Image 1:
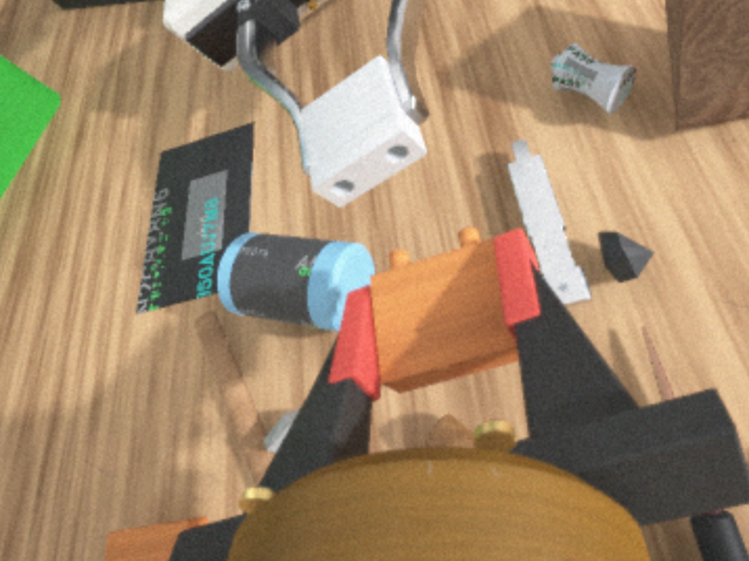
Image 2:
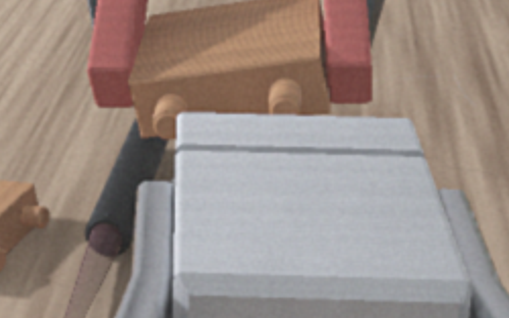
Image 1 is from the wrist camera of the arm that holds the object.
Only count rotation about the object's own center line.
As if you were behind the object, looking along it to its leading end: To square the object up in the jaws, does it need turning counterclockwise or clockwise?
counterclockwise
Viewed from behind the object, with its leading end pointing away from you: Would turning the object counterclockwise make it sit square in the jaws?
yes
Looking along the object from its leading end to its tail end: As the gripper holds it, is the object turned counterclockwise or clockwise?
counterclockwise
